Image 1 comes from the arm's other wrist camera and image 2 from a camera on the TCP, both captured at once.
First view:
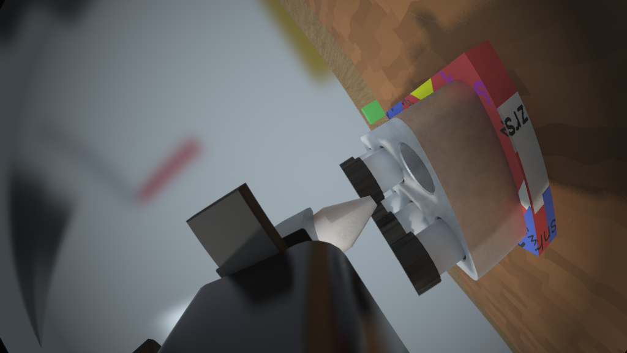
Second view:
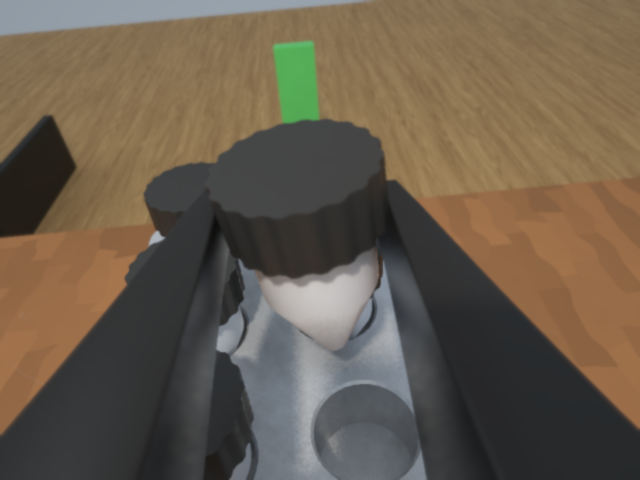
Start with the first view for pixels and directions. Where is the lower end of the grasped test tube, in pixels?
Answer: (373, 200)
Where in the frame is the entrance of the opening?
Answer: (415, 168)
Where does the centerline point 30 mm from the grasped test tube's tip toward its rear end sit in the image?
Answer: (332, 230)
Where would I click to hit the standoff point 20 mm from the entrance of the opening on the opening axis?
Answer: (384, 189)
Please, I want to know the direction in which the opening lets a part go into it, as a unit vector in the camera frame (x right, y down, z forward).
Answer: [0.84, -0.54, -0.10]
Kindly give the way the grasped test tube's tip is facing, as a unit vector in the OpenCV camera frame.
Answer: [0.78, -0.61, -0.12]
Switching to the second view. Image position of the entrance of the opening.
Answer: (365, 429)
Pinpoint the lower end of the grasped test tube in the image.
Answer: (334, 339)
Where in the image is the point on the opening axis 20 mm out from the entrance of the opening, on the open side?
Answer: (365, 392)
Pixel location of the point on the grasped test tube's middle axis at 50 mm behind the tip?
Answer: (301, 196)
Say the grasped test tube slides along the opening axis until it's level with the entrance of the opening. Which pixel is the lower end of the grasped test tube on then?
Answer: (338, 392)
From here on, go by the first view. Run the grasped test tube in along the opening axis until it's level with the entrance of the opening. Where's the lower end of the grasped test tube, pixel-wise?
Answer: (411, 175)
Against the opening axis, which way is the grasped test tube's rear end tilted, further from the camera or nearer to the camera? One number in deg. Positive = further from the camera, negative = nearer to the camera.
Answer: 2
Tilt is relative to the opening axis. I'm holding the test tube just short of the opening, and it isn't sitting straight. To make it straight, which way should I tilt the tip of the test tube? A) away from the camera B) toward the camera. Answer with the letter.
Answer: A
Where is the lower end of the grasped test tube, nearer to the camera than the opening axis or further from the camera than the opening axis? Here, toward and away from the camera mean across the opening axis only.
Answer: further
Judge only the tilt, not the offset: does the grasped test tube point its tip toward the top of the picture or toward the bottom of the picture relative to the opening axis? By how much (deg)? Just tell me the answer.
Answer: up, 5°
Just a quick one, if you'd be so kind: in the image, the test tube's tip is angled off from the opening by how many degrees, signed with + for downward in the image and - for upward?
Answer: -5°
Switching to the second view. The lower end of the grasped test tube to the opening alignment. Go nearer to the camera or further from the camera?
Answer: nearer
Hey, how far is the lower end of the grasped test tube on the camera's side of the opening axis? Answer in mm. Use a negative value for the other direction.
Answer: -12.3
